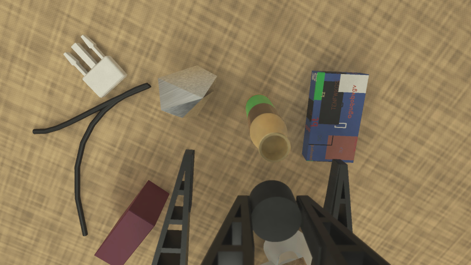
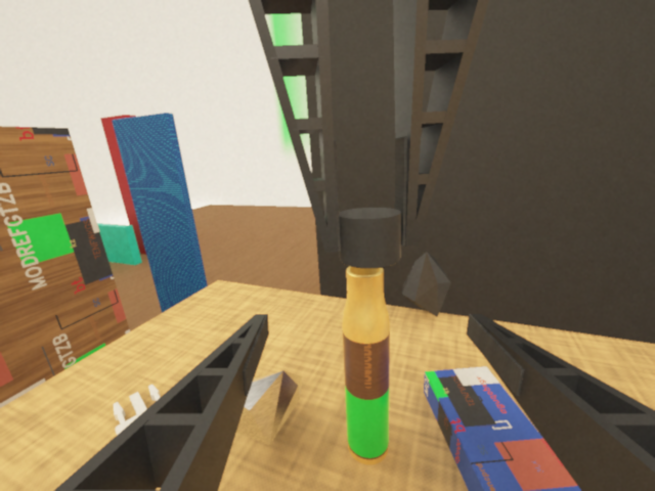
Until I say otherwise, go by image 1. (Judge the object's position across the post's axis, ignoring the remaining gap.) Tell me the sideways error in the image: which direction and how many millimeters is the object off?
Left, 9 mm
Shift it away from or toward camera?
Toward
